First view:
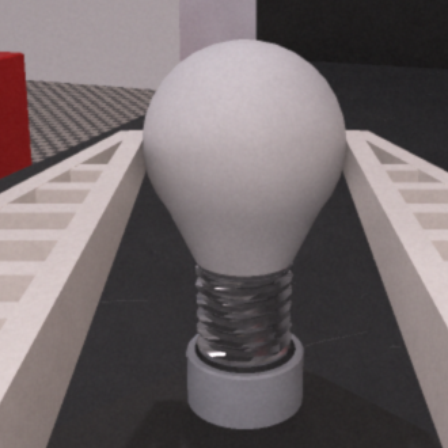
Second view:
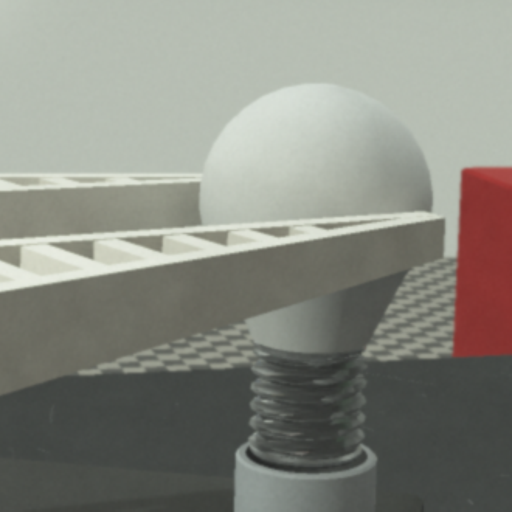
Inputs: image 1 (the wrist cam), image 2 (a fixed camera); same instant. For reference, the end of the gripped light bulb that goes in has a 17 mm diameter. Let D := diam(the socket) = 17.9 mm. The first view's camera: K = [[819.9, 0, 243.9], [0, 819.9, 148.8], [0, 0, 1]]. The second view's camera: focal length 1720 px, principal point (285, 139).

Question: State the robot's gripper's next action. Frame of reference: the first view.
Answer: It's lined up and straight, so slide it straight in.

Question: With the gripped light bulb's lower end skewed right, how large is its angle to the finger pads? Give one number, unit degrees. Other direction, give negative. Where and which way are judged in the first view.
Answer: 0

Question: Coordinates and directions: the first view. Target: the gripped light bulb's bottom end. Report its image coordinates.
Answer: (244, 345)

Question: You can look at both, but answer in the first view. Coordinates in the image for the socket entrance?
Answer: (245, 346)

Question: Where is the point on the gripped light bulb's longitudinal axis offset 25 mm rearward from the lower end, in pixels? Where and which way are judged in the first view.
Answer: (244, 211)

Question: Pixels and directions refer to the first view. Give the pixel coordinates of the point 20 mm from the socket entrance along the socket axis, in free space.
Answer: (245, 241)

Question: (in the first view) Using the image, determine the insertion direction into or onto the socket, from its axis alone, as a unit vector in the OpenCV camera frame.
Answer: [0.00, 0.96, 0.26]

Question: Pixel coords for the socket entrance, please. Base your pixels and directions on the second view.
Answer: (306, 453)

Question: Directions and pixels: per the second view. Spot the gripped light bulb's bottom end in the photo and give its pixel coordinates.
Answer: (305, 452)

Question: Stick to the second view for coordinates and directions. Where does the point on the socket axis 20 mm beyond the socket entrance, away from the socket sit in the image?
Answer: (311, 319)

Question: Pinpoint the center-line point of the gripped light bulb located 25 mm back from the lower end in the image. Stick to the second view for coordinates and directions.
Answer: (312, 284)

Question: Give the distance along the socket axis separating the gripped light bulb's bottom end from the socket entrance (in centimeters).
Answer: 0.0

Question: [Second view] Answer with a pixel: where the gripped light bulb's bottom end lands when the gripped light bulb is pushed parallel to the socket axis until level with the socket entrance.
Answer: (305, 453)

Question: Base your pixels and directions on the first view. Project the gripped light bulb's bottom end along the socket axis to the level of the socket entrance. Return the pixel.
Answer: (244, 346)
